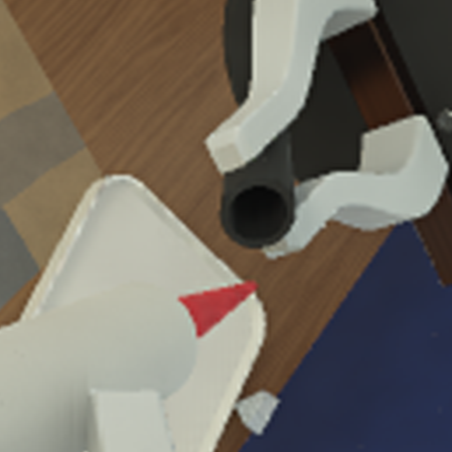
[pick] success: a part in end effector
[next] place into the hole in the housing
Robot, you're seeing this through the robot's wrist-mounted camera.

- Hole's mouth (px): x=257, y=213
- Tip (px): x=252, y=286
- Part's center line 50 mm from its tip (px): x=149, y=338
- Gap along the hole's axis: 9.7 mm
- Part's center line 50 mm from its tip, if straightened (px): x=250, y=418
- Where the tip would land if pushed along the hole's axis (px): x=252, y=267

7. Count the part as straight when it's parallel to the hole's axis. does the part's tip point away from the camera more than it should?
yes

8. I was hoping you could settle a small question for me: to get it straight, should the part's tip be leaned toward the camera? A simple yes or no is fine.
Yes

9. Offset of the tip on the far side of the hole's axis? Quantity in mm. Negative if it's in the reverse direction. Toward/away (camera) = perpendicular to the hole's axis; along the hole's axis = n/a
10.5

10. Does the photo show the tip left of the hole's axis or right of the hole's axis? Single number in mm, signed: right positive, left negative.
-0.8
